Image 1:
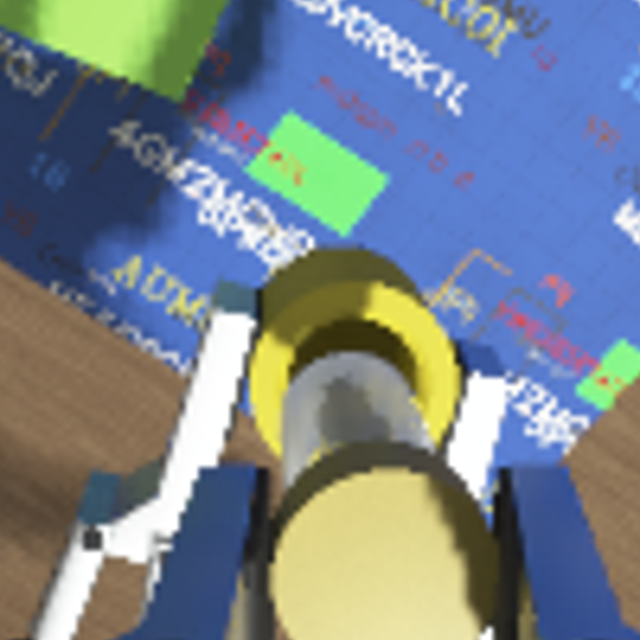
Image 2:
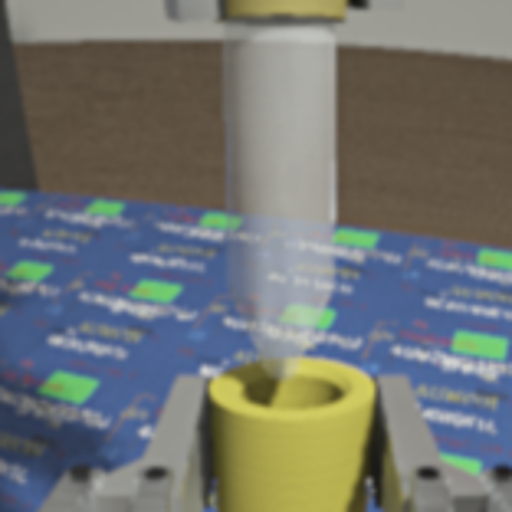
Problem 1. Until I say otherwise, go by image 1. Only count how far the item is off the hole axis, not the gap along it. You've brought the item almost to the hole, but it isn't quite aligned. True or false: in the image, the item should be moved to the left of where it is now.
False
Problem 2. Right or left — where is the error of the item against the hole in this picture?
Left
